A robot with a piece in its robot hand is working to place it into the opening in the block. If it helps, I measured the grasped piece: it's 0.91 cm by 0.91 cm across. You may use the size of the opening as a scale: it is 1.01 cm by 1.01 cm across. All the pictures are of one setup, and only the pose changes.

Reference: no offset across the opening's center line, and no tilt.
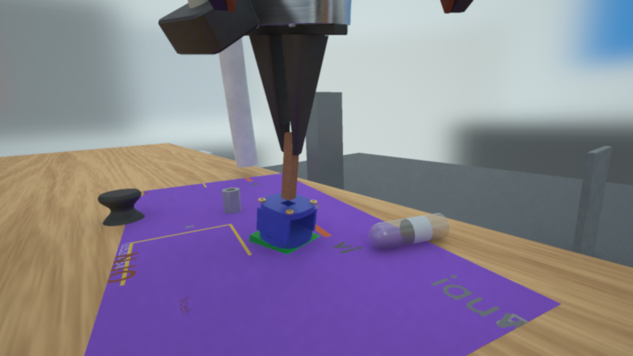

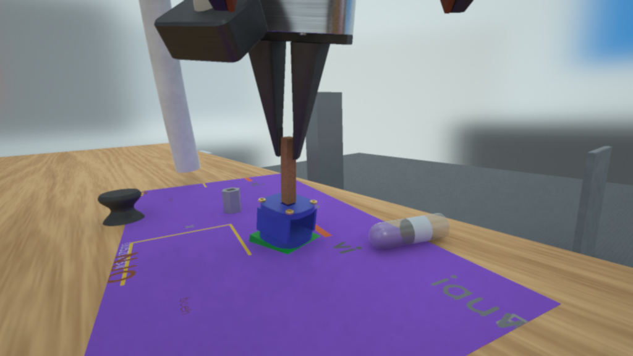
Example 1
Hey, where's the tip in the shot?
[288, 202]

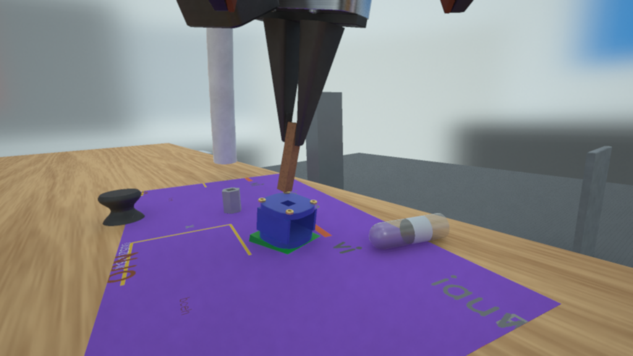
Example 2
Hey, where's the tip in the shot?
[284, 190]

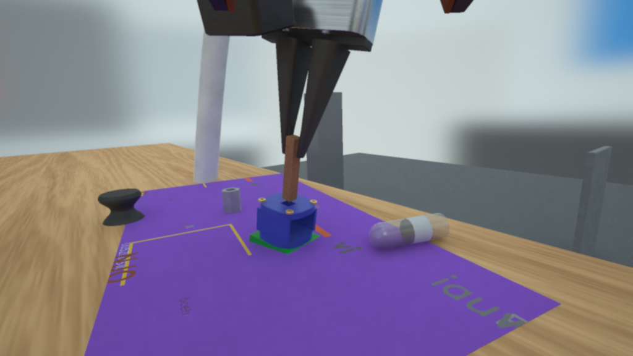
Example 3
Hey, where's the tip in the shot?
[289, 198]

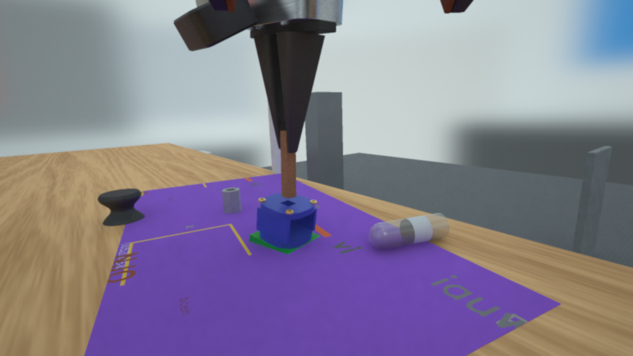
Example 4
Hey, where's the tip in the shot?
[288, 196]

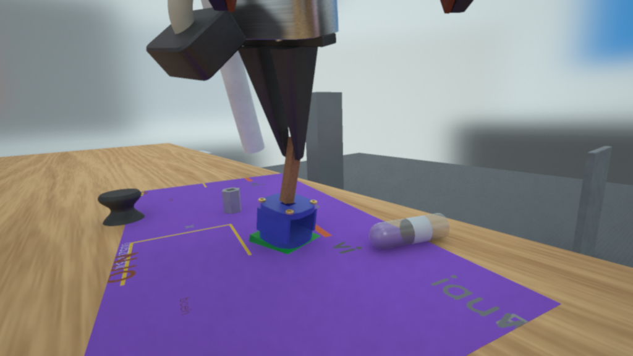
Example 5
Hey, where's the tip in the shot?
[286, 201]
